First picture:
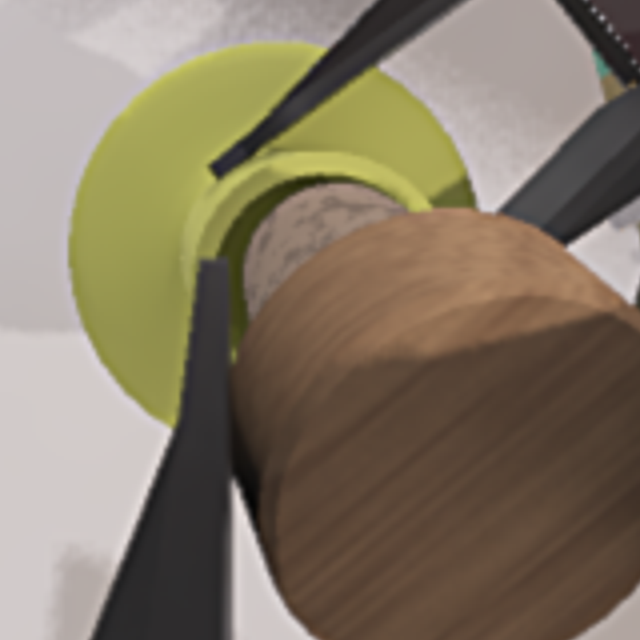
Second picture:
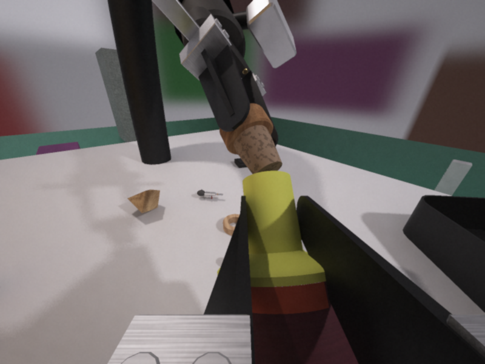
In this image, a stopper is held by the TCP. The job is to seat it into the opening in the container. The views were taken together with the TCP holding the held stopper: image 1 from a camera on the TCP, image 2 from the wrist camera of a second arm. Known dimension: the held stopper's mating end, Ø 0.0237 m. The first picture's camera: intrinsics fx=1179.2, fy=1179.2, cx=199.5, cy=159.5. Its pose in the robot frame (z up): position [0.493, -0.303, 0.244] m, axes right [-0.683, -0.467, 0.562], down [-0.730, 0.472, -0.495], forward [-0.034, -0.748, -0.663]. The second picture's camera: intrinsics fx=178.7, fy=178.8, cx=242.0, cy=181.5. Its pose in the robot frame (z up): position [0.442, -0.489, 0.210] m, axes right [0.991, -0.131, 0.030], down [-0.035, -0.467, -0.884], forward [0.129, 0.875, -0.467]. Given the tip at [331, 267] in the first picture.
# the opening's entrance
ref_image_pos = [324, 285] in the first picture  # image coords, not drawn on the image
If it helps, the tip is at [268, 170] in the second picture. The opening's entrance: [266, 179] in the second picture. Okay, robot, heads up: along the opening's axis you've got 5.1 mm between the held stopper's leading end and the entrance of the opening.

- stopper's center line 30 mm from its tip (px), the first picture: [440, 424]
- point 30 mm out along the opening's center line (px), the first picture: [380, 328]
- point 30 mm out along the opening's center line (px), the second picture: [260, 136]
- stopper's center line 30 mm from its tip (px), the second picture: [247, 133]
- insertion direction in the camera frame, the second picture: [0.08, 0.94, -0.32]
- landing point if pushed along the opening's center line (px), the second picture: [269, 178]
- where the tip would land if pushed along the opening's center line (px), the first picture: [323, 263]
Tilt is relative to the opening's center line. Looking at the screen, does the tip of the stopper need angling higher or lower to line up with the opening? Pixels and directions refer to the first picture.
Lower
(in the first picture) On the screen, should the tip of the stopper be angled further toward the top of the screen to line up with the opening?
No
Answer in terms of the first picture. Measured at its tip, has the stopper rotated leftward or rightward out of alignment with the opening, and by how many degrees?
Leftward, 8°
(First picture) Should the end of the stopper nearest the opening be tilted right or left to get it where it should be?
right
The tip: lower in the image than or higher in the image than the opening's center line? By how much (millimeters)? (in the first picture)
higher, 2 mm
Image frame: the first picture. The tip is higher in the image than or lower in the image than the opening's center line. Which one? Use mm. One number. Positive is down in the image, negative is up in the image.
-2
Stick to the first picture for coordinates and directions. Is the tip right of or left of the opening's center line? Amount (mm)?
0 mm
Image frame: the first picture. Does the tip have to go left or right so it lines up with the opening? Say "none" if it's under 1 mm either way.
none
